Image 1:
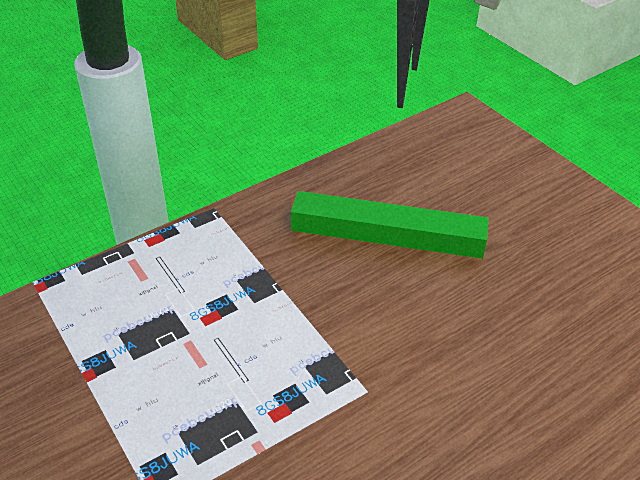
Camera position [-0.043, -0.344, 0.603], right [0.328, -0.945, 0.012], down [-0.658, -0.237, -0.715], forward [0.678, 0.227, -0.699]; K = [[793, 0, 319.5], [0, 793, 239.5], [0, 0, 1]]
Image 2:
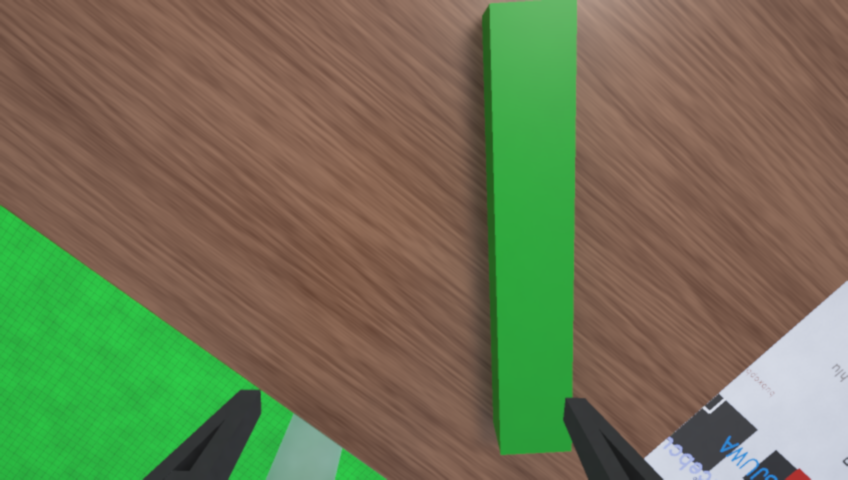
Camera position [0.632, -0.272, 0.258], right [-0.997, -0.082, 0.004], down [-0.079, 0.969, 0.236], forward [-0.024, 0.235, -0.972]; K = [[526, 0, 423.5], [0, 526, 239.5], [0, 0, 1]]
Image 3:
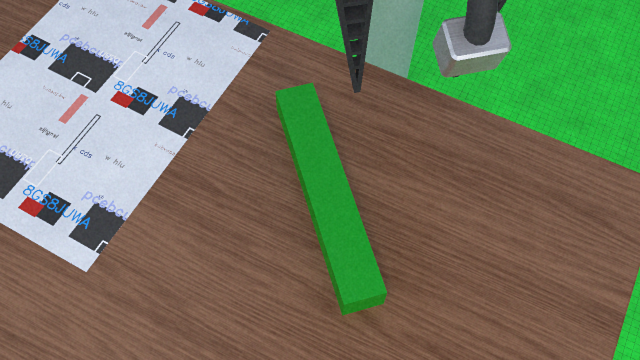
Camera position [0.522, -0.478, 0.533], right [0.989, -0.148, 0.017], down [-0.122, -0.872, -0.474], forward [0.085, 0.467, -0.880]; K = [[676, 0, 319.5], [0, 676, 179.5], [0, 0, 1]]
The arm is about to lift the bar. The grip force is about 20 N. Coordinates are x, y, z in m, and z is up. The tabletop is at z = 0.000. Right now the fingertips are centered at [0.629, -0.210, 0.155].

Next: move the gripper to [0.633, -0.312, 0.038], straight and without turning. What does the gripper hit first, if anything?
Nothing

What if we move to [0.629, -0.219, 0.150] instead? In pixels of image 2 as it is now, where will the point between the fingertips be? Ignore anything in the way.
[416, 357]

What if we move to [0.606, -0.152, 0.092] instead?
[468, 457]

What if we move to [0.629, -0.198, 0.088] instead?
[413, 331]
